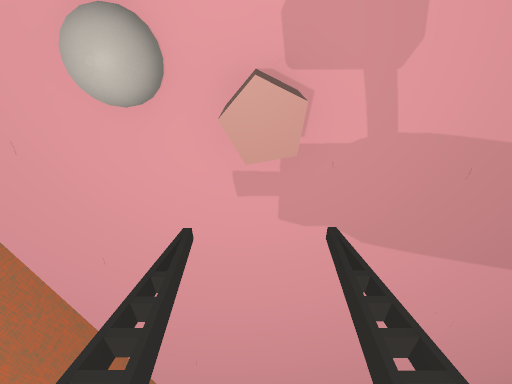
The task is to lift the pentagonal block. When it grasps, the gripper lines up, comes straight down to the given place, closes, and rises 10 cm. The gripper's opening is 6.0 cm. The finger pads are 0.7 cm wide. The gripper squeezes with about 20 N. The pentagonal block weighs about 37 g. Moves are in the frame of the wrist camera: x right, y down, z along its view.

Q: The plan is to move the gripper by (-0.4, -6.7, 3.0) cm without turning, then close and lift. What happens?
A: It's held firmly, and lifts cleanly.

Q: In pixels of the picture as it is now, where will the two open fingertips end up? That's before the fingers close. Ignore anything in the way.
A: (198, 107) and (303, 106)

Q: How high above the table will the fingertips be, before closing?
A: 0.6 cm

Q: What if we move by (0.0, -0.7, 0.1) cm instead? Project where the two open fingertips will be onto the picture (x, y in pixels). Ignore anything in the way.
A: (193, 216) and (326, 216)

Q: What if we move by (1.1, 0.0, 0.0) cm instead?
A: (216, 233) and (350, 232)

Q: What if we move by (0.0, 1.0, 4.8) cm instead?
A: (211, 236) and (305, 236)

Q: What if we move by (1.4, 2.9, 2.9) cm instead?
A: (230, 276) and (337, 276)
